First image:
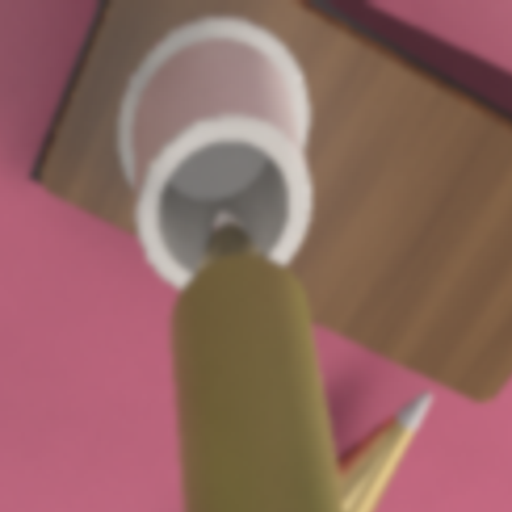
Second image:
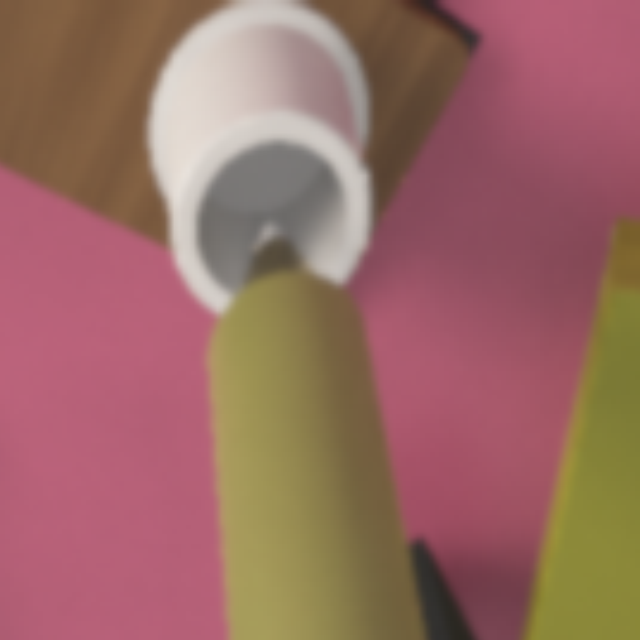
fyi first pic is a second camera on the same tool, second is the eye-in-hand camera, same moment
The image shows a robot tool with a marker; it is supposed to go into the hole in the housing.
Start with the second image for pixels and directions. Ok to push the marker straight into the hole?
Yes. It's lined up and straight, so push it straight in.
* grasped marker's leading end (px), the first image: [224, 217]
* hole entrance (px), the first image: [223, 212]
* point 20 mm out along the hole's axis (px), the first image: [233, 292]
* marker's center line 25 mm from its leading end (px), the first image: [237, 319]
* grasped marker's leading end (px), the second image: [271, 231]
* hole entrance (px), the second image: [271, 225]
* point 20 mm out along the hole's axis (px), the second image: [283, 316]
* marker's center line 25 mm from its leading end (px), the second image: [286, 347]
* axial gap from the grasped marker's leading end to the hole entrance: 1.4 mm
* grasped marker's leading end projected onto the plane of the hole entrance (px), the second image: [270, 225]
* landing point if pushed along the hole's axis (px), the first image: [223, 212]
